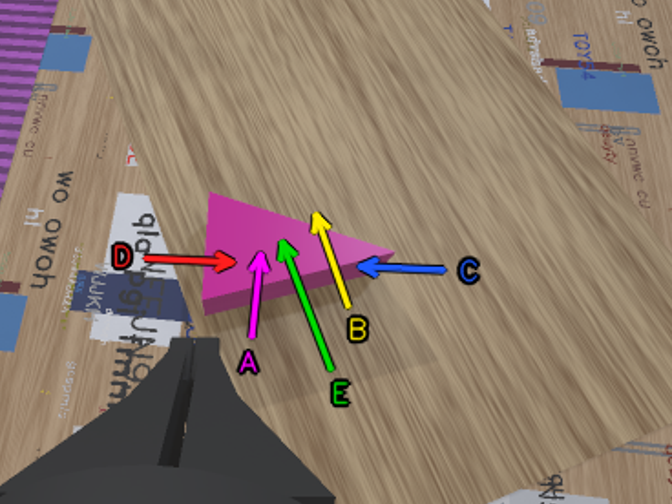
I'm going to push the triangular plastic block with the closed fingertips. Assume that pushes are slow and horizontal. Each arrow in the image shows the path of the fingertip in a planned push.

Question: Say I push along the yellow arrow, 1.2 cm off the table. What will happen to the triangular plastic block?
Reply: It slides, and turns counterclockwise by about 45° (seen from above).
